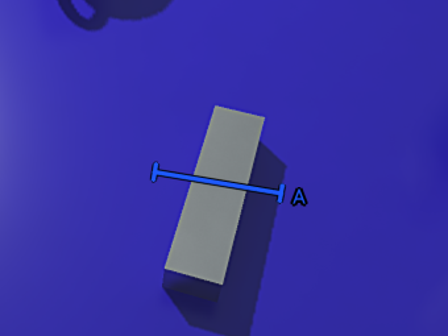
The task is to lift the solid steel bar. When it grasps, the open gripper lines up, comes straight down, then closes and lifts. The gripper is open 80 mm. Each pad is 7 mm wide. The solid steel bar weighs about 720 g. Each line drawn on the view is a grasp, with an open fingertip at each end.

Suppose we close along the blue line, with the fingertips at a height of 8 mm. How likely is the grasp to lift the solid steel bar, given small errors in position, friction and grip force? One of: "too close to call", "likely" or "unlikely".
likely
